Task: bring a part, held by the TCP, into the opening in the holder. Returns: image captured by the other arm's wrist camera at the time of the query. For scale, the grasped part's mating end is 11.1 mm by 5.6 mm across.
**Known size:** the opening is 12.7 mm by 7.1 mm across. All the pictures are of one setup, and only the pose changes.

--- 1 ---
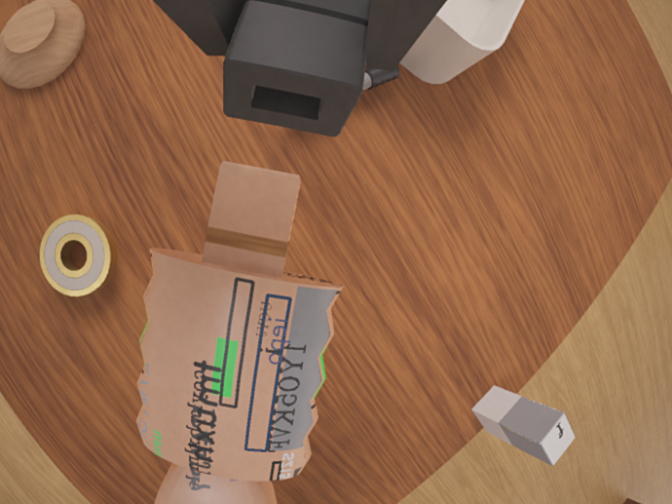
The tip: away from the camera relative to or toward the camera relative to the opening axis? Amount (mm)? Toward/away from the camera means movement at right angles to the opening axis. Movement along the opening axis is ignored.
toward, 7.0 mm

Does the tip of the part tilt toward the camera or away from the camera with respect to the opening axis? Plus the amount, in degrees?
toward, 16.7 degrees
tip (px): (262, 170)
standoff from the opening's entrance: 16.7 mm

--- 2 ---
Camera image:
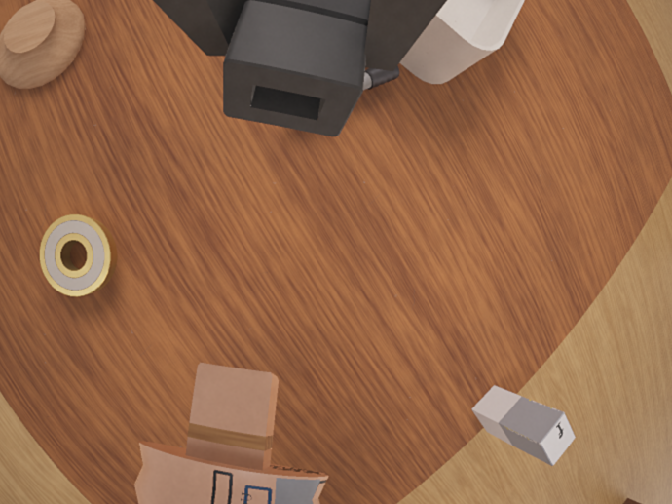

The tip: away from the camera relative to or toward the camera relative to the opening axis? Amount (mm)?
away, 1.3 mm

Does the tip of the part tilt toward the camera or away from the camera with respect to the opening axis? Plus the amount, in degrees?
away, 11.1 degrees
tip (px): (239, 370)
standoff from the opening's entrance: 44.7 mm

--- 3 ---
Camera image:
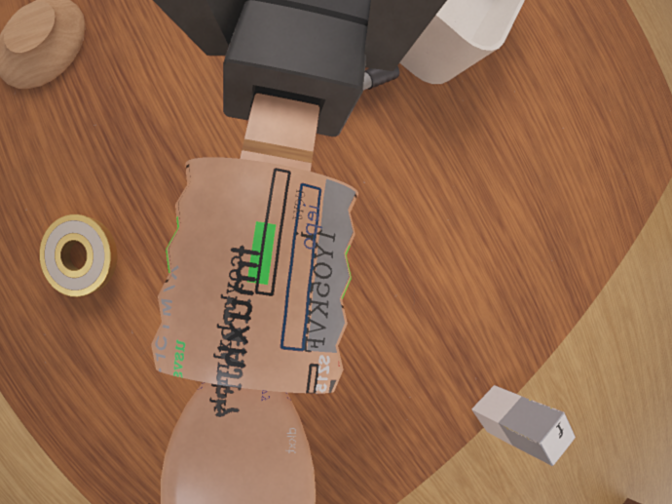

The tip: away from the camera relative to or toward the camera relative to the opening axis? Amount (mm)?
0.0 mm

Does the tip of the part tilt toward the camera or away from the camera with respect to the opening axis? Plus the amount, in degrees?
0.0 degrees
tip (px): (285, 107)
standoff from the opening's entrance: 0.9 mm
